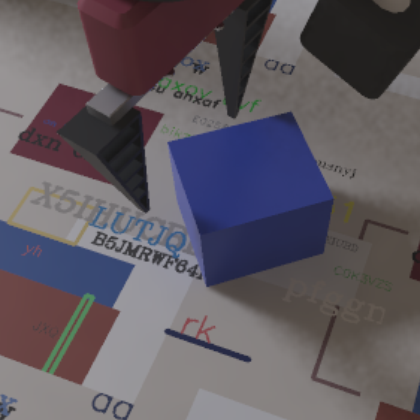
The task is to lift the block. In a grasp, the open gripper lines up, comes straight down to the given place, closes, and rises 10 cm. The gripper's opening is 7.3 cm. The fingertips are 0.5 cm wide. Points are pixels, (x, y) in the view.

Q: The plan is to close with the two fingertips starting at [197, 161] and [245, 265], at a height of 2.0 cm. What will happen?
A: It's held firmly, and lifts cleanly.
